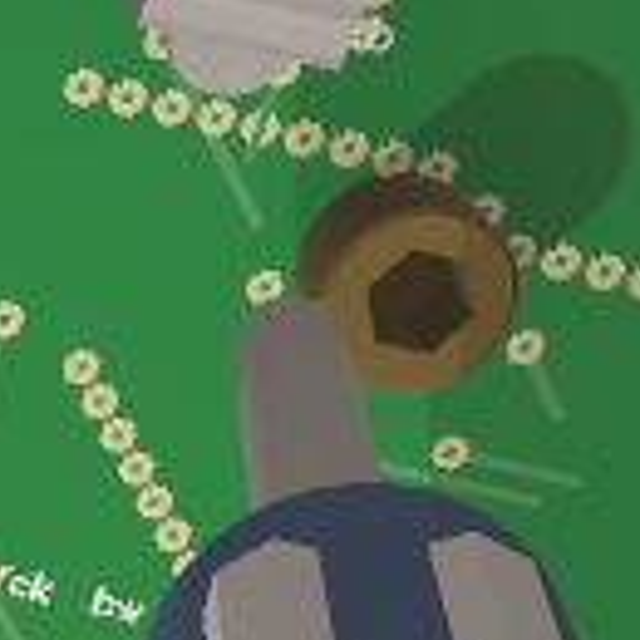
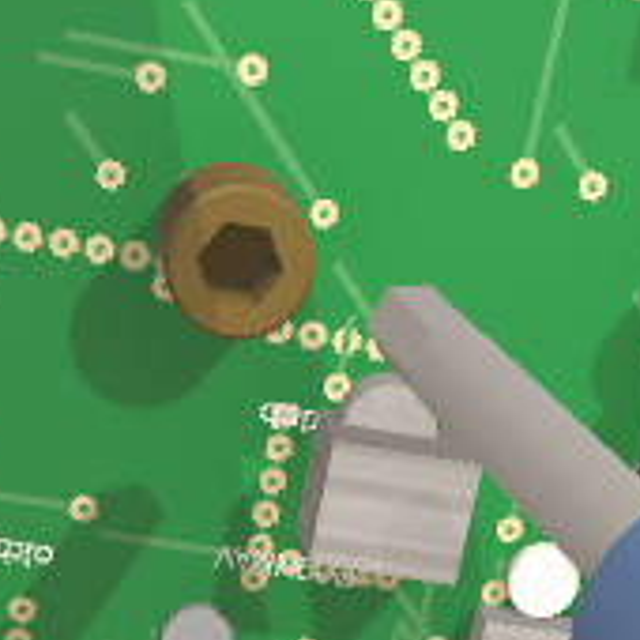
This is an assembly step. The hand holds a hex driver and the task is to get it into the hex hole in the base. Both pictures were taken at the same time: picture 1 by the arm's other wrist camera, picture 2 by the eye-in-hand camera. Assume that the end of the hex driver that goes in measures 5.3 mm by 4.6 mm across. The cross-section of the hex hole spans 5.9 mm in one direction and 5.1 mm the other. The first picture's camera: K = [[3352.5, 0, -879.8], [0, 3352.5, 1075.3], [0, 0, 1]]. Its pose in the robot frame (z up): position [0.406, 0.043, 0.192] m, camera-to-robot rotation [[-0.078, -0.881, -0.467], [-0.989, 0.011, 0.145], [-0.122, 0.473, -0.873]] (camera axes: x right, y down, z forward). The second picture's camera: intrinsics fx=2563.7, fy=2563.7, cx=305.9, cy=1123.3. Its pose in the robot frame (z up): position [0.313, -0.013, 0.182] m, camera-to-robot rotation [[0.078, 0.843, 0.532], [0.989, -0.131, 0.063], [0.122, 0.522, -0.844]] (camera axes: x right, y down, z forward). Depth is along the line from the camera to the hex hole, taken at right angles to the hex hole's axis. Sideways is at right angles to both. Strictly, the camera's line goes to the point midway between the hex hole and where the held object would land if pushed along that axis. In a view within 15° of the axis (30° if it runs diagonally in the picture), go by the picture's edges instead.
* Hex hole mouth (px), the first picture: (420, 302)
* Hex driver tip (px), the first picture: (288, 343)
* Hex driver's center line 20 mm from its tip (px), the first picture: (309, 454)
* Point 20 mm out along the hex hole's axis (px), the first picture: (512, 417)
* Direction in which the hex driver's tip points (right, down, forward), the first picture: [0.26, -0.43, 0.86]
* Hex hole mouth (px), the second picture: (240, 264)
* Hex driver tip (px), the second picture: (405, 322)
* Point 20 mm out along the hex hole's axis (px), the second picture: (274, 346)
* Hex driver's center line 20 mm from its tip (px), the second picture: (509, 425)
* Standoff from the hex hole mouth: 0.0120 m
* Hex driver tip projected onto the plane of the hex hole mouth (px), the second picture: (377, 275)
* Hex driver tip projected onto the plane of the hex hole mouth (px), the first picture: (246, 278)
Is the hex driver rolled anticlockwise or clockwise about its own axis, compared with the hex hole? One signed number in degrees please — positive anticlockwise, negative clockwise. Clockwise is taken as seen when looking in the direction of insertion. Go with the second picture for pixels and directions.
11
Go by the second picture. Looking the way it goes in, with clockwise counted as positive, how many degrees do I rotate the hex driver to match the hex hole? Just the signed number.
+11
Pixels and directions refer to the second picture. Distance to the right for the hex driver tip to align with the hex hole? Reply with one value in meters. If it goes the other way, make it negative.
-0.0076
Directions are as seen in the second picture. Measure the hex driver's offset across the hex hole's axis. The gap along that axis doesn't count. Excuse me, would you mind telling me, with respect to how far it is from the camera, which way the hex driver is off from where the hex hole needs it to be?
Too far from the camera
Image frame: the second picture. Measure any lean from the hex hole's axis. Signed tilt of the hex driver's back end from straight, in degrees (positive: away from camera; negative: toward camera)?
+5°
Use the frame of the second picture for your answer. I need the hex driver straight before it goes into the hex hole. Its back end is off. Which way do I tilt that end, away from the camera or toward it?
Toward the camera.
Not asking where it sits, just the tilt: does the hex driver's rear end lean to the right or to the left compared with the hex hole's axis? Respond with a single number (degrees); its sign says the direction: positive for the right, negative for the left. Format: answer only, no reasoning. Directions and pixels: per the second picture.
6
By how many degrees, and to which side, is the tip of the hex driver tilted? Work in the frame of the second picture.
6° to the left
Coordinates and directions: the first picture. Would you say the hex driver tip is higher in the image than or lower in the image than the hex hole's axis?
Higher
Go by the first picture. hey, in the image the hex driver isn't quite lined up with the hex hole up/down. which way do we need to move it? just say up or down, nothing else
down
